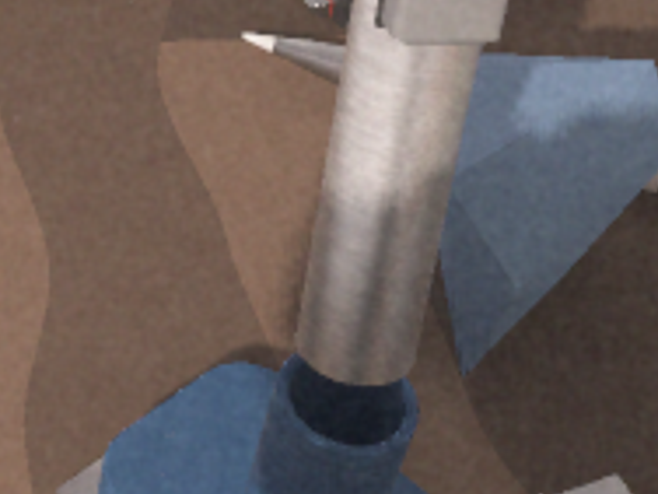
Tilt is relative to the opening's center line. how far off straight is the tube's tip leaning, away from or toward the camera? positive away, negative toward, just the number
-9°

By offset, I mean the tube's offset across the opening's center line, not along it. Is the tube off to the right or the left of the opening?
It's off to the left.

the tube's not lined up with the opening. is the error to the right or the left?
to the left

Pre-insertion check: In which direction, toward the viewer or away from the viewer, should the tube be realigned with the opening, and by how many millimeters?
Toward the viewer, 1.4 mm

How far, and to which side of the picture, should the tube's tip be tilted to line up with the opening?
6° to the left
